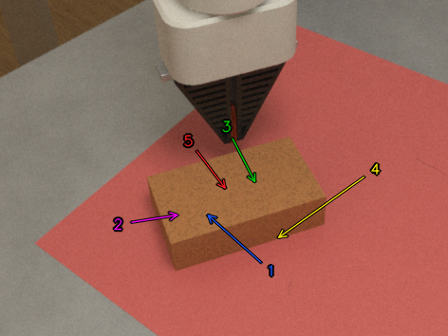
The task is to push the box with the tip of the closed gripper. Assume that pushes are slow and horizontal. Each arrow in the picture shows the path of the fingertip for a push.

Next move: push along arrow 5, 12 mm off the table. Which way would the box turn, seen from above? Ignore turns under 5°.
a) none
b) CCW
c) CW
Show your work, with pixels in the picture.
The push goes from (196, 151) to (225, 187).
In the picture, it goes mostly down.
The center of mass is at (235, 200).
The push's line passes through the center of mass.
Pushing down, through the center of mass, slides it with almost no turn.
Answer: a
